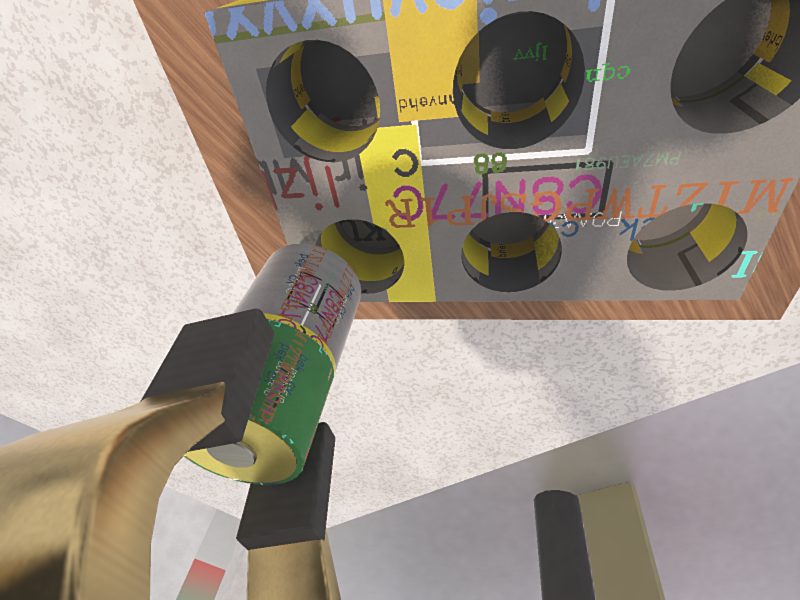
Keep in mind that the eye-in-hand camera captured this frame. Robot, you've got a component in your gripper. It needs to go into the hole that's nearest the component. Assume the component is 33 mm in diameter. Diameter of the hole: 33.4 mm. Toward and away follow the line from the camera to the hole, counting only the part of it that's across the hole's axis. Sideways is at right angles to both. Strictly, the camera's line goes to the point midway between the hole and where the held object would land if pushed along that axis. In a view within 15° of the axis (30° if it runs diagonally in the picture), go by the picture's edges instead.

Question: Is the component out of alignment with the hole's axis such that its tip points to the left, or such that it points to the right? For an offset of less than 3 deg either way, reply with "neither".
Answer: neither
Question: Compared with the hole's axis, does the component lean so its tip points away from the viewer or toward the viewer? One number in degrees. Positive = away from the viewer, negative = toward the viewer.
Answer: 1
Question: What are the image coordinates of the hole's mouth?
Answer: [359, 259]
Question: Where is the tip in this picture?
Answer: [313, 284]
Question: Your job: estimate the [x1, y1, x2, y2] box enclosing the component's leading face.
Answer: [265, 243, 361, 320]
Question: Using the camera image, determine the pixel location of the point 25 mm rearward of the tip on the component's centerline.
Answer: [287, 337]
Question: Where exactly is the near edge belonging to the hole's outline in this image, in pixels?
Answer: [375, 224]
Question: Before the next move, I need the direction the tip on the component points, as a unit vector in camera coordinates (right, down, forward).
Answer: [0.15, -0.64, 0.75]
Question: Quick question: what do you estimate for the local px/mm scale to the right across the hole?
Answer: 2.7
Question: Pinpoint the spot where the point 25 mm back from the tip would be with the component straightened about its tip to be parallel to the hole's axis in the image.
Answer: [287, 339]
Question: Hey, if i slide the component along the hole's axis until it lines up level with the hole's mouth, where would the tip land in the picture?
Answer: [328, 251]
